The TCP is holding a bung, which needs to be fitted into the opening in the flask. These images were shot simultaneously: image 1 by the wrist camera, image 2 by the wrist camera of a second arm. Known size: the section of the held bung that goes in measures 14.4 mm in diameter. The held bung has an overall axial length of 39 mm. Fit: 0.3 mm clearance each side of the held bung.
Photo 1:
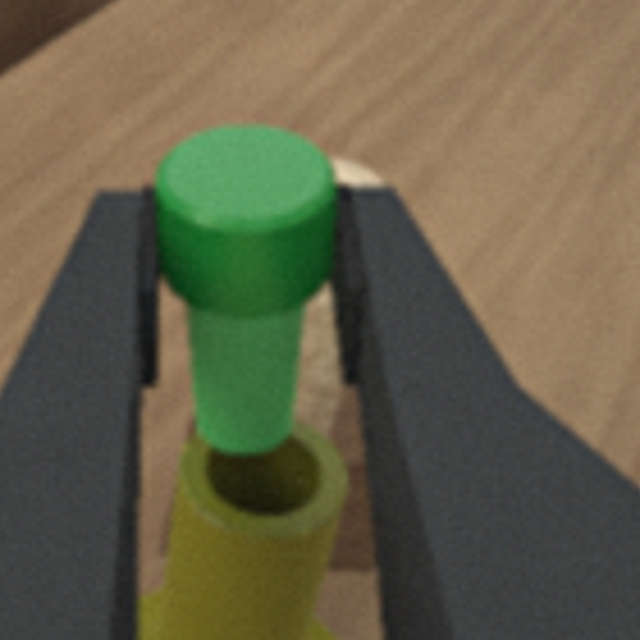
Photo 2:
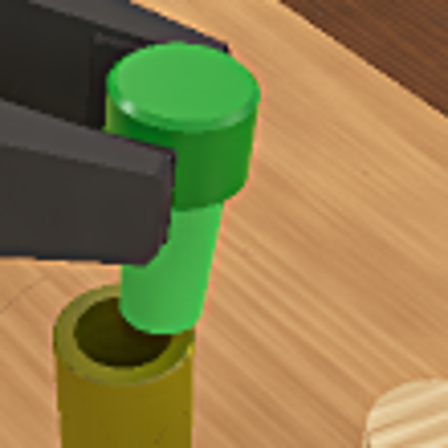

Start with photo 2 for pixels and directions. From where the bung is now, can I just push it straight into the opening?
No. Swing the bung's rear end 5° to the left and 5° nearer to the camera, pivoting on its leading end. Move the bung 6 mm to the left and 1 mm nearer to the camera. Then guide it straight in.
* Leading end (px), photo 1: (244, 418)
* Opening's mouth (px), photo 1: (263, 471)
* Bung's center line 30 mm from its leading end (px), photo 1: (245, 232)
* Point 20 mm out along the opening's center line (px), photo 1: (284, 361)
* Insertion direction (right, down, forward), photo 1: [-0.09, 0.86, 0.51]
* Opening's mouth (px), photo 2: (123, 331)
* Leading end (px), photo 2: (161, 306)
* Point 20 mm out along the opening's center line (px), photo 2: (121, 233)
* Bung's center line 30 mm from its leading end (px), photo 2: (178, 137)
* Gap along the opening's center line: 4 mm
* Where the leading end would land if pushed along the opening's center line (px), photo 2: (161, 326)
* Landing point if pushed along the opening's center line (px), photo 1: (240, 440)
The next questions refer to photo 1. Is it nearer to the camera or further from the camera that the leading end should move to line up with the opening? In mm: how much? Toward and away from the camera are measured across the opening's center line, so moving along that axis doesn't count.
Nearer, 5 mm
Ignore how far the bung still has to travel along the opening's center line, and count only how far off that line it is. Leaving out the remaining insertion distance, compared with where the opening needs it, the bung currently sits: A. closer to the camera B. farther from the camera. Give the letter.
B
